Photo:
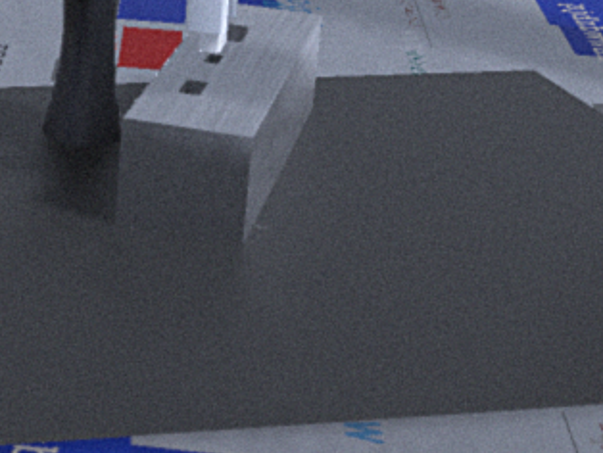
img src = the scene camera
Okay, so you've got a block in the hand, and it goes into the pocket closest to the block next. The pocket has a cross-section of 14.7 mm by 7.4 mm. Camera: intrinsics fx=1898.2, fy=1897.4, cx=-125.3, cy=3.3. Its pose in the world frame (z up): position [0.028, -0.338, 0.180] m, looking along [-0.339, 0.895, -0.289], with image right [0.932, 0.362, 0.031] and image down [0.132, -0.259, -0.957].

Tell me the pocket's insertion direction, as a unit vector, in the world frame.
[0.00, 0.00, -1.00]

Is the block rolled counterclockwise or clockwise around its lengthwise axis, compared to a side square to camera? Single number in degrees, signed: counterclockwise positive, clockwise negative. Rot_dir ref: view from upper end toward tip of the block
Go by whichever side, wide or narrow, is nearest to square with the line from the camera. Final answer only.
-9

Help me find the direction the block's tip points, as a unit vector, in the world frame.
[0.00, 0.00, -1.00]

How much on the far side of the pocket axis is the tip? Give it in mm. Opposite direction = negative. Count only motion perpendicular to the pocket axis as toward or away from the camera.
-8.0

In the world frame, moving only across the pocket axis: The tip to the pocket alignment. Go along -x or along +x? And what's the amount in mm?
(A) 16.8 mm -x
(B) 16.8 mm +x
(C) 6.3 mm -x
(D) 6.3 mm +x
C

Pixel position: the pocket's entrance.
(193, 87)

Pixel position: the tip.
(212, 46)

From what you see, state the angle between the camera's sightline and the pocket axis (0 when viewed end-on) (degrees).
71

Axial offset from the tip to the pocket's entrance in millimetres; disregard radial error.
17.1 mm

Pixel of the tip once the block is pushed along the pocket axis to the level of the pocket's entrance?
(208, 96)

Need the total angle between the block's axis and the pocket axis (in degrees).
0
